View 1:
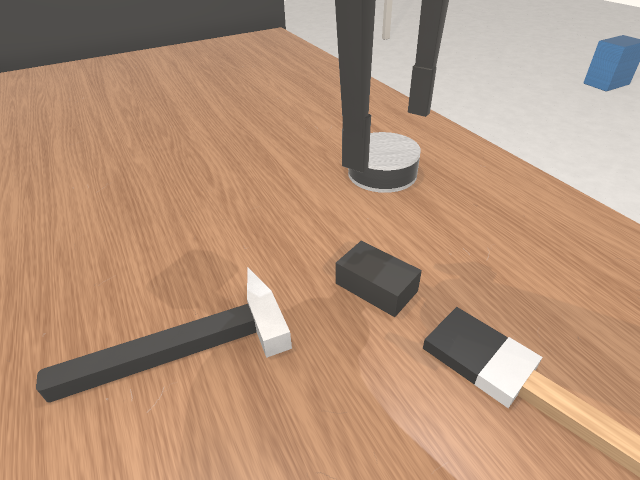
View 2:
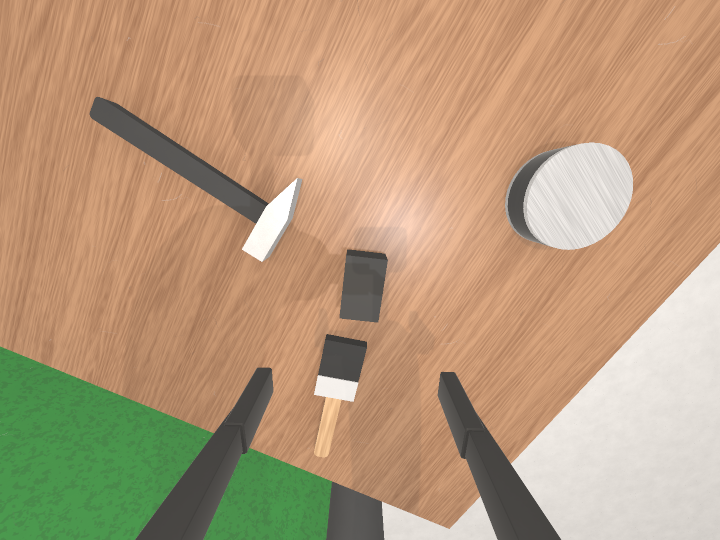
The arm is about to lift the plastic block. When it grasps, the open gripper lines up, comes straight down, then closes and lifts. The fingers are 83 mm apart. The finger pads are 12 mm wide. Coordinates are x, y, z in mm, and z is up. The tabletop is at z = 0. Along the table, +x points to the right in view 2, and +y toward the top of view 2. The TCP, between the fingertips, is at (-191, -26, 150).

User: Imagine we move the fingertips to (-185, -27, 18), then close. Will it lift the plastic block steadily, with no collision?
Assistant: Yes

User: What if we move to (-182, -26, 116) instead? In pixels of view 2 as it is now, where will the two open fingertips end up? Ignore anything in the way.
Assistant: (305, 343) and (438, 346)

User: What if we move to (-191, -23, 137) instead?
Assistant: (279, 360) and (432, 363)
